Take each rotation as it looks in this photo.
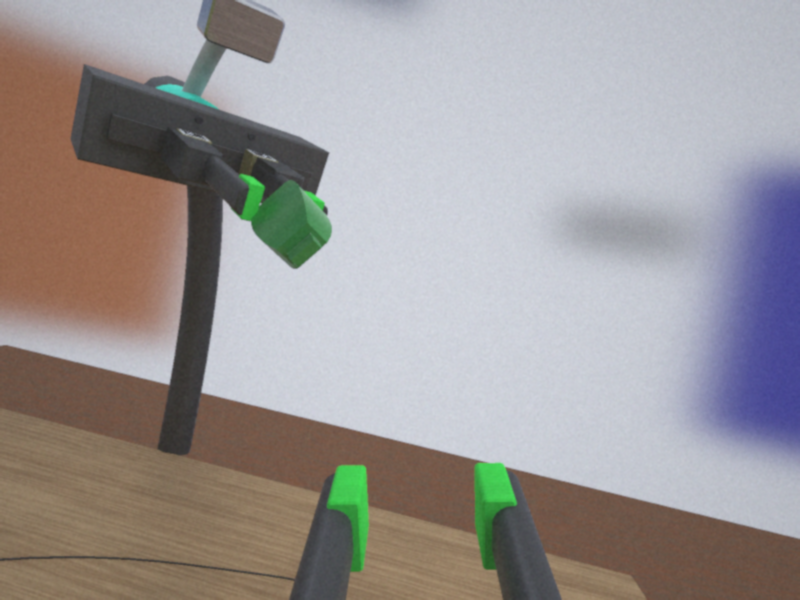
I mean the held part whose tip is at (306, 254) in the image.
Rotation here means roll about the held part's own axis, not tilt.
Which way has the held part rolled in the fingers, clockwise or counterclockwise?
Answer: Clockwise
